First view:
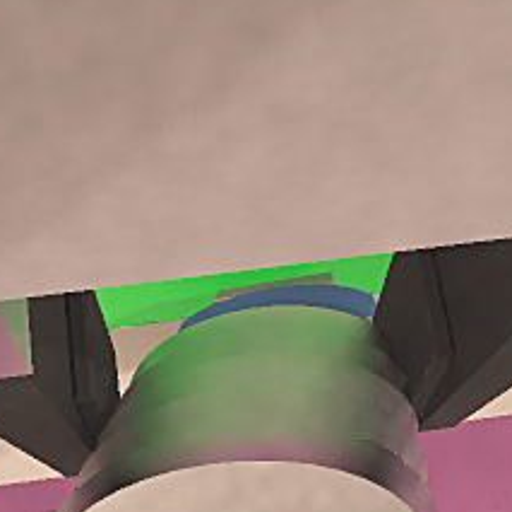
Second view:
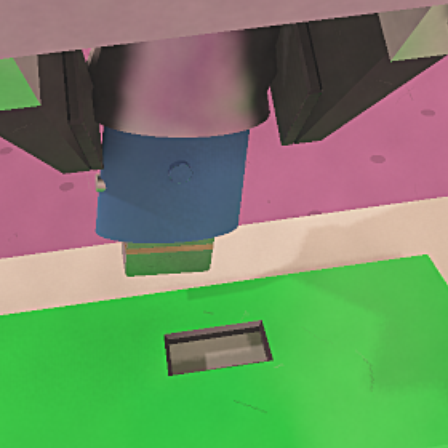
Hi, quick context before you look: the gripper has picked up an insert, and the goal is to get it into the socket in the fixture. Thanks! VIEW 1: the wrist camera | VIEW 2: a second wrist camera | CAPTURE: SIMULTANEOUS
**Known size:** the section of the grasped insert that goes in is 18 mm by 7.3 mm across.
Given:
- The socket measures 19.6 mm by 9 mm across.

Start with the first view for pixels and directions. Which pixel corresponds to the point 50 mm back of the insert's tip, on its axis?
(256, 427)
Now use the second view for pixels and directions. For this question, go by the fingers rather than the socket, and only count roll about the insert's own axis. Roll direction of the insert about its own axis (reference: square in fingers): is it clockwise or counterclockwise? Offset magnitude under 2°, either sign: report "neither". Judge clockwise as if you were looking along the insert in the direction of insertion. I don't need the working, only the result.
counterclockwise
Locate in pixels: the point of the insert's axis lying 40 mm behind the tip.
(181, 96)
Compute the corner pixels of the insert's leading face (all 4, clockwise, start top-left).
(123, 254), (200, 249), (207, 271), (127, 276)
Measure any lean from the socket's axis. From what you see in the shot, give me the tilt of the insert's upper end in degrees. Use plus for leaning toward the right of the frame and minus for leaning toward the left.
9.9°
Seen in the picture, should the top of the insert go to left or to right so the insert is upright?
left
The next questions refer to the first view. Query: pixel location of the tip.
(279, 302)
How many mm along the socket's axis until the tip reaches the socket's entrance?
12.5 mm
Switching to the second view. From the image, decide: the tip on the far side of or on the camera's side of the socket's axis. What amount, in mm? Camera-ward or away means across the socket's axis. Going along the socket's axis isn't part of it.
far side, 13.3 mm
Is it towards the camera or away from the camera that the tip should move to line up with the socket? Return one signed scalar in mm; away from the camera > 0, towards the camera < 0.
-13.3
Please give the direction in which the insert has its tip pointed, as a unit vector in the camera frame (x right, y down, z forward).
[-0.08, 0.85, 0.52]
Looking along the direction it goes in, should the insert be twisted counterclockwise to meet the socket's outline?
No.
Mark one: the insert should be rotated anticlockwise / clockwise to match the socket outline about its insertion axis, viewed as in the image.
clockwise
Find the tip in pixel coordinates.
(165, 262)
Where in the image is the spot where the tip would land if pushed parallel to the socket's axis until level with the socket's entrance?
(170, 303)
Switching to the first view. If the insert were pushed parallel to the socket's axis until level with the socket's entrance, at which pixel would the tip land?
(270, 283)
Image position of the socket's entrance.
(211, 208)
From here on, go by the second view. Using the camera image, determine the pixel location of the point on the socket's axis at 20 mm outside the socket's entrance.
(211, 277)
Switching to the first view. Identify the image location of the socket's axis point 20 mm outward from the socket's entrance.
(219, 230)
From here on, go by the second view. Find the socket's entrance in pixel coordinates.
(216, 347)
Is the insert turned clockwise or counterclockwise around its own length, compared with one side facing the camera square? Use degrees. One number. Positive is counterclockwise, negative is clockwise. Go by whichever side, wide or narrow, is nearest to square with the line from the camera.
13.5
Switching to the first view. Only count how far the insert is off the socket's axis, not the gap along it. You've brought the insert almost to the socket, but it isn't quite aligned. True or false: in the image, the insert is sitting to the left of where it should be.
False
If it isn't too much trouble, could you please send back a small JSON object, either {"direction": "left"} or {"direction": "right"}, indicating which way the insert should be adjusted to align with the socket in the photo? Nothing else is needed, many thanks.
{"direction": "left"}
